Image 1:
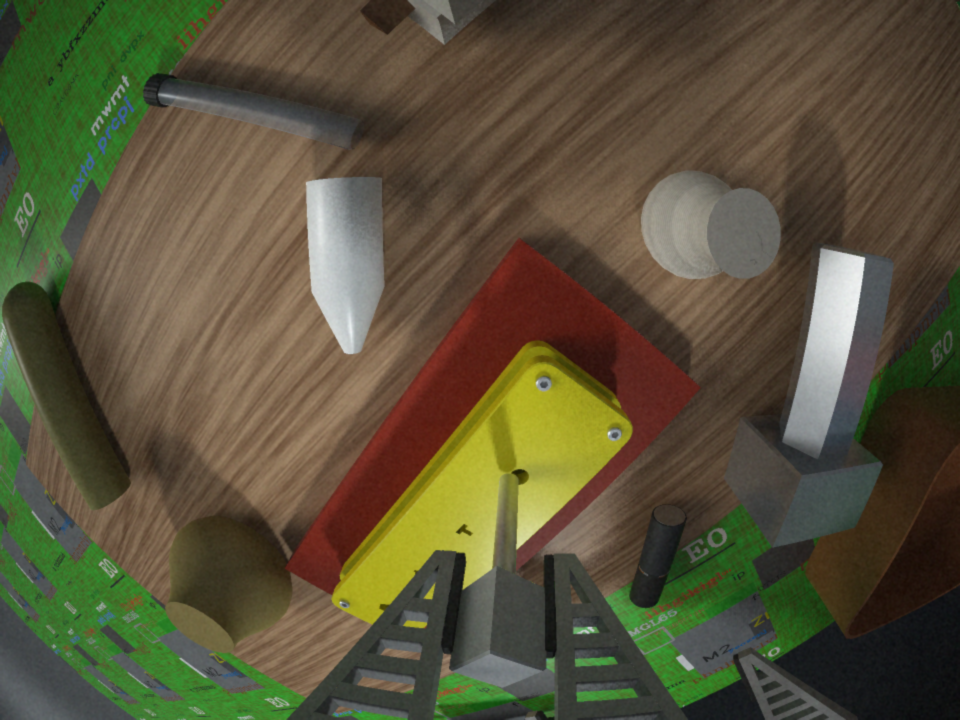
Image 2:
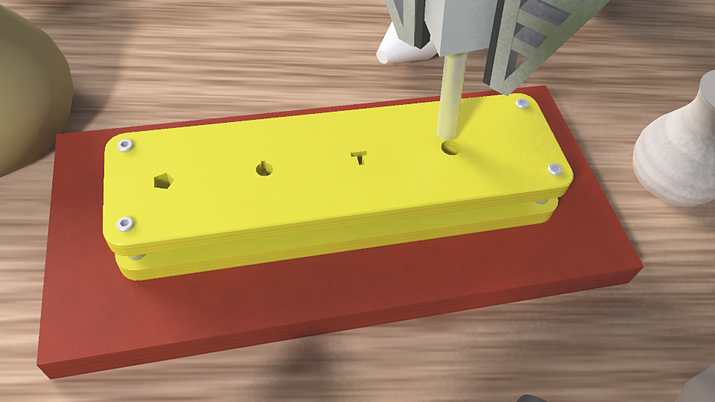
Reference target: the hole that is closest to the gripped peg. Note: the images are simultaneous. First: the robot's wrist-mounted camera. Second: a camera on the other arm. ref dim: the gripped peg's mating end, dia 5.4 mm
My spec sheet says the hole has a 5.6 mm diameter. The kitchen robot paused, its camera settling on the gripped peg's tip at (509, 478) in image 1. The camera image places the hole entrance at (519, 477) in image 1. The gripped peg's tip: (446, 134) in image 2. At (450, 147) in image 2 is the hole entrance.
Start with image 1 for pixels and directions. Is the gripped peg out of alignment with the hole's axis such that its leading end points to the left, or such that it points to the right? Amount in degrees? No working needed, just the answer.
4.1° right
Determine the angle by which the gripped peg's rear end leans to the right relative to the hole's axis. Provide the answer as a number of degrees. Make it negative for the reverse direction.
-4.1
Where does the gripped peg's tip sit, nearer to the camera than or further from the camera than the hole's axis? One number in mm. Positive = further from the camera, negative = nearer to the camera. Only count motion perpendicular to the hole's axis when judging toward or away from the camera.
-1.3
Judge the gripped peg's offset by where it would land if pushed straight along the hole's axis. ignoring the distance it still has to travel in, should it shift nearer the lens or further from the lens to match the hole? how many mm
further from the lens, 1.3 mm
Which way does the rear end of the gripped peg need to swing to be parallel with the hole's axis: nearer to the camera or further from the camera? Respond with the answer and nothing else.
Nearer
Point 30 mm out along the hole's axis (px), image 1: (525, 550)
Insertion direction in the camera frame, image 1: [0.03, -0.34, 0.94]
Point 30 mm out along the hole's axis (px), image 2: (475, 67)
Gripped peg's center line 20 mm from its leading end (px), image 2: (452, 84)
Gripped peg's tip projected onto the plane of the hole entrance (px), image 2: (444, 140)
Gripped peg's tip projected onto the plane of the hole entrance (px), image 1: (508, 474)
